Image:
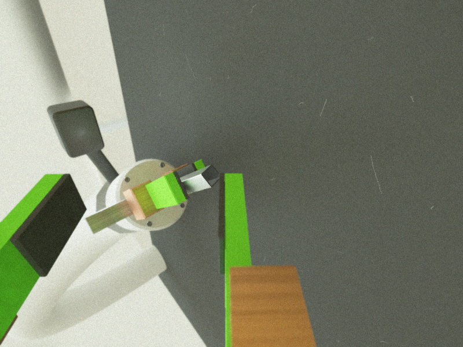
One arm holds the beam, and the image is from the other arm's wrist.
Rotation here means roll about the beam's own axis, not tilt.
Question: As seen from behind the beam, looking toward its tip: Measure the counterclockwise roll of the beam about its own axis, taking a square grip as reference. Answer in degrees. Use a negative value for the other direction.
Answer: -15
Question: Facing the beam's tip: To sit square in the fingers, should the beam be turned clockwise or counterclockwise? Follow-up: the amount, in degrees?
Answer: clockwise, 15 degrees
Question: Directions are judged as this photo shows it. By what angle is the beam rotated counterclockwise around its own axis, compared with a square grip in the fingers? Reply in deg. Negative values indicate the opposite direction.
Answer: 15
